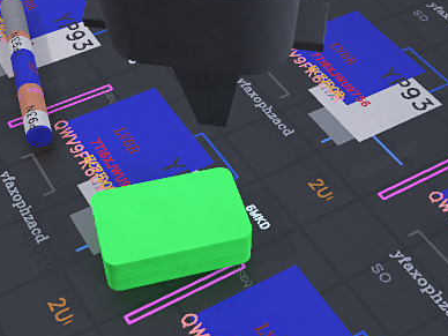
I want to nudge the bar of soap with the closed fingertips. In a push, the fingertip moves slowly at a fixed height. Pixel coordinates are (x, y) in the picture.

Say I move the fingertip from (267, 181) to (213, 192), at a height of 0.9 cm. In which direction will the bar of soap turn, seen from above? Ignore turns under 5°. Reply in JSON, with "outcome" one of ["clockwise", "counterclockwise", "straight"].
{"outcome": "counterclockwise"}
